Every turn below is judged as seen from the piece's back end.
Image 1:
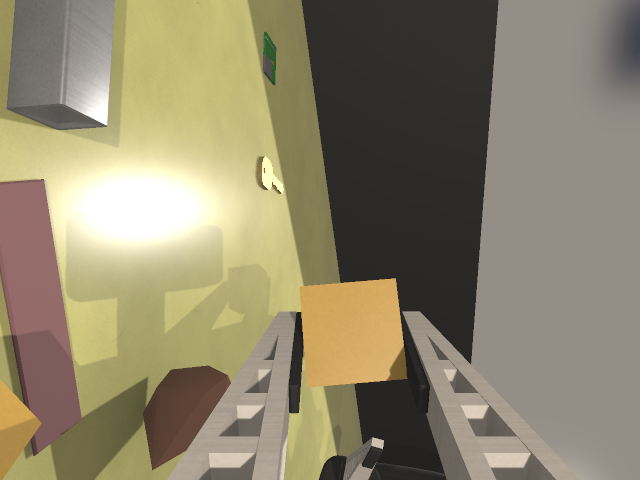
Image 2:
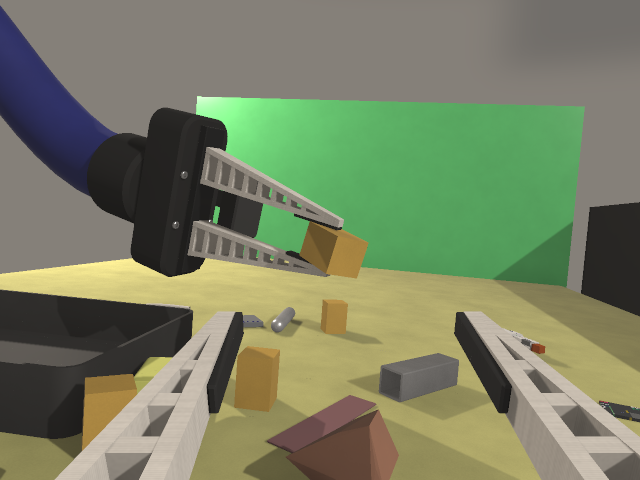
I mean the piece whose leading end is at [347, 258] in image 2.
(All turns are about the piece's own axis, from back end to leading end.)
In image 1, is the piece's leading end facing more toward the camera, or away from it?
Away
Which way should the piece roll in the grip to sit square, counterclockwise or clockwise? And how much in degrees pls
Clockwise, 5°
